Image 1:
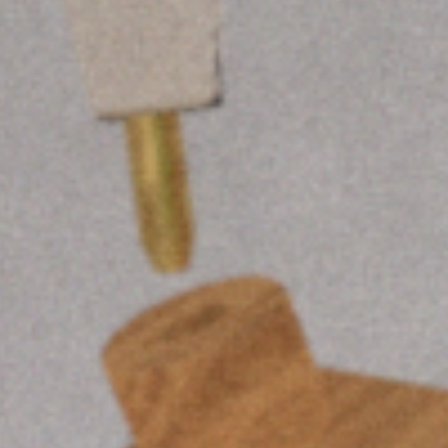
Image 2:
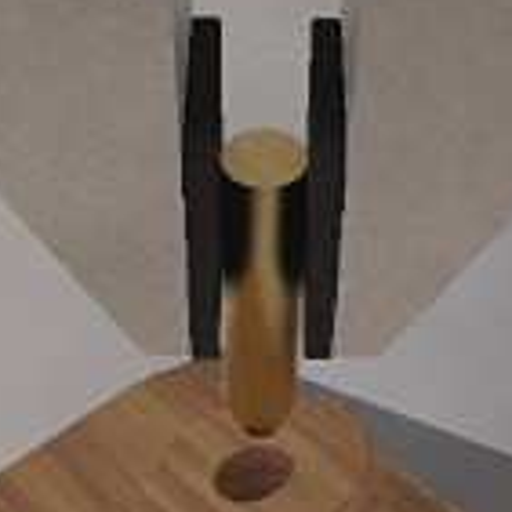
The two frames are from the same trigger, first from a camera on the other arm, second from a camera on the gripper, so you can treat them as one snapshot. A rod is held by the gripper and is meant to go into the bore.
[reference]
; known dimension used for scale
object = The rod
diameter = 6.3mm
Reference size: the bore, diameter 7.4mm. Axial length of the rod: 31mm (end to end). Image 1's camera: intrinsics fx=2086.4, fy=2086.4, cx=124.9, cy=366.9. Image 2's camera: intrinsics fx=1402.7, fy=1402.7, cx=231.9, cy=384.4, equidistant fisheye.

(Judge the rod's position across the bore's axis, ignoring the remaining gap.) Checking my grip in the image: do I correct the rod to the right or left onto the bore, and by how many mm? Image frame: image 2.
Left, 2.2 mm

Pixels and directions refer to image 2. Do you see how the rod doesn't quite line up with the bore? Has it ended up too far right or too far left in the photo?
It's ended up too far right.

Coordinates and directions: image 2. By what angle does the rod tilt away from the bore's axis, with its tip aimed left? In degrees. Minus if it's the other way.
13

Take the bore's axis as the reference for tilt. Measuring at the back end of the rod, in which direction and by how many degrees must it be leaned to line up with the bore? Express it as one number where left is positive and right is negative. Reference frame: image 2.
+13°

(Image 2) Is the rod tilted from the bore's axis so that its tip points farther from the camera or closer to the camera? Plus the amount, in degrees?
17 deg farther
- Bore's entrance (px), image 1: (191, 321)
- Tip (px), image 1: (172, 272)
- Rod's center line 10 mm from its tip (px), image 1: (159, 180)
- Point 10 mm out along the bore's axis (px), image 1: (159, 240)
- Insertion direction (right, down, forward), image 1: [0.36, 0.86, 0.35]
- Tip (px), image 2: (260, 420)
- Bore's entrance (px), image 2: (253, 471)
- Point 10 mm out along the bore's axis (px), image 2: (219, 387)
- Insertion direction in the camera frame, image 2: [0.30, 0.75, 0.59]
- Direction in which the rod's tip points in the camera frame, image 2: [0.01, 0.63, 0.78]
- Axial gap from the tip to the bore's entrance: 5.4 mm
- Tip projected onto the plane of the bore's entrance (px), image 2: (277, 464)
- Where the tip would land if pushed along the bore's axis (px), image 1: (189, 315)

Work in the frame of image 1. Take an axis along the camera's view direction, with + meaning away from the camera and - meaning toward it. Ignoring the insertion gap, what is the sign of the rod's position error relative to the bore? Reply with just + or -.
+
